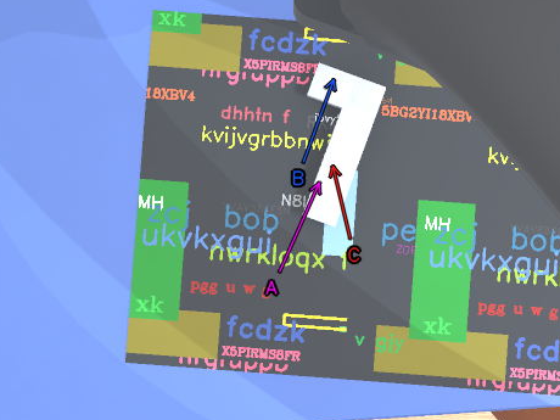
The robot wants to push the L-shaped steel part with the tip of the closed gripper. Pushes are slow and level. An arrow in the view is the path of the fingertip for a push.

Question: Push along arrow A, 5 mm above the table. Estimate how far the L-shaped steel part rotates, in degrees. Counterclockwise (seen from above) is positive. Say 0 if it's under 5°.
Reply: 0
